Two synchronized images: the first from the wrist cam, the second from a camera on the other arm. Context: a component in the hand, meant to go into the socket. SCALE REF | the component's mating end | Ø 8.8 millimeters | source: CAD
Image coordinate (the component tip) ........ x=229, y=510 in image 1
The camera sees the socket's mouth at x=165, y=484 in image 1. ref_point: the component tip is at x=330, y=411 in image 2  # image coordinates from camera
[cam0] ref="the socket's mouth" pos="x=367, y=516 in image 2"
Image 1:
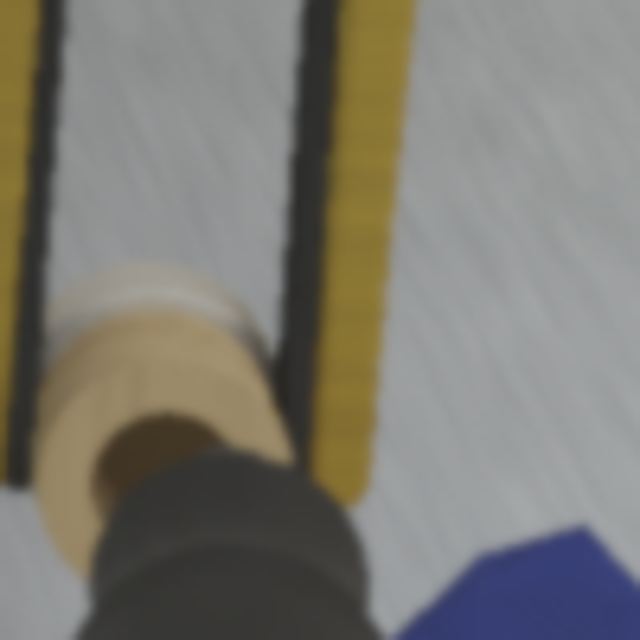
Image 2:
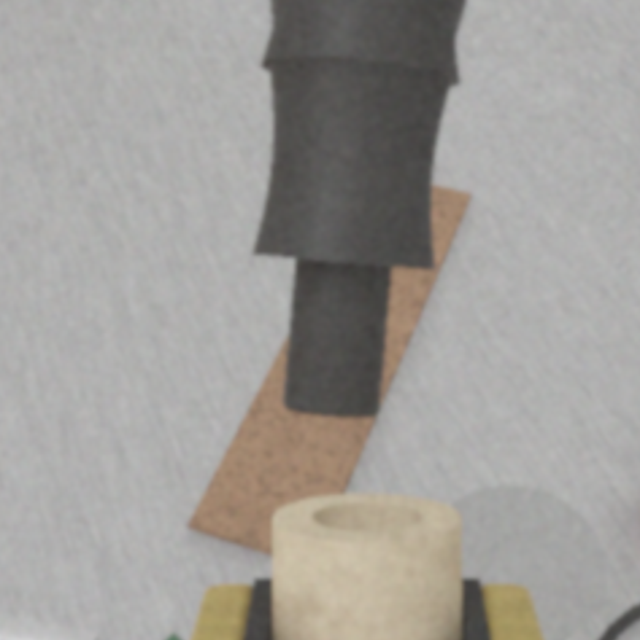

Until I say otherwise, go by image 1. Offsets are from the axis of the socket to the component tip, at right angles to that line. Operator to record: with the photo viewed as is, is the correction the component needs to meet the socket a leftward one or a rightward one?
Leftward
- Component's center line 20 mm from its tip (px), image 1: x=229, y=631
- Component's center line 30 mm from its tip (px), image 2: x=360, y=80
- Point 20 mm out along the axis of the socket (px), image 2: x=367, y=295
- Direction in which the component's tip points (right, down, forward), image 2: [-0.09, 0.99, -0.06]
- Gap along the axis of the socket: 9.8 mm
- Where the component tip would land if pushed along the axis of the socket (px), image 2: x=330, y=520
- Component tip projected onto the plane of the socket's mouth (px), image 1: x=216, y=466
